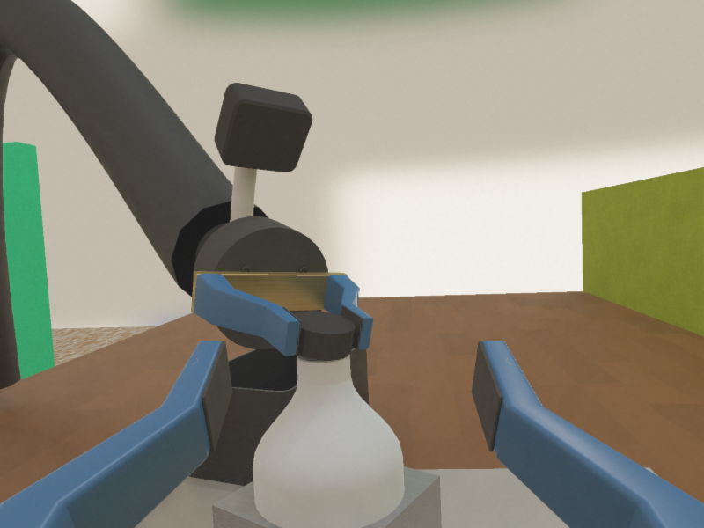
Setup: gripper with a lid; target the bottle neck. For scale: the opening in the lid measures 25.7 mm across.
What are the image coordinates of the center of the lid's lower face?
(318, 346)
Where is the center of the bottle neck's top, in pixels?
(323, 354)
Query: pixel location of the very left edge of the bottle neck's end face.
(297, 356)
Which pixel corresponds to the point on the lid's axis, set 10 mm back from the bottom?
(321, 326)
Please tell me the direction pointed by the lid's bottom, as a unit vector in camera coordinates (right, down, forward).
[-0.15, 0.97, 0.21]
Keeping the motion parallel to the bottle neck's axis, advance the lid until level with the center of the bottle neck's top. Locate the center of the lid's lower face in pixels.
(318, 354)
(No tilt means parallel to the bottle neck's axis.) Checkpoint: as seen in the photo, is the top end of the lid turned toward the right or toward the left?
right
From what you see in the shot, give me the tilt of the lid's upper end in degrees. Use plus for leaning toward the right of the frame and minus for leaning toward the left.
10°
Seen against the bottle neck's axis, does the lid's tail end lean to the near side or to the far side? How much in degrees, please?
Near side, 9°
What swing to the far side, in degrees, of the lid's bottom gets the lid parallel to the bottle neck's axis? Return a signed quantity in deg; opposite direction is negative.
-9
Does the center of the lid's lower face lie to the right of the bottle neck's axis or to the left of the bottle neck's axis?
Left
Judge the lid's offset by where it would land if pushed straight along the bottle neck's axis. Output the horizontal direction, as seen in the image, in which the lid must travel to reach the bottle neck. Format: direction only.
right
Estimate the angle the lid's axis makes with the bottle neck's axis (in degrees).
14°
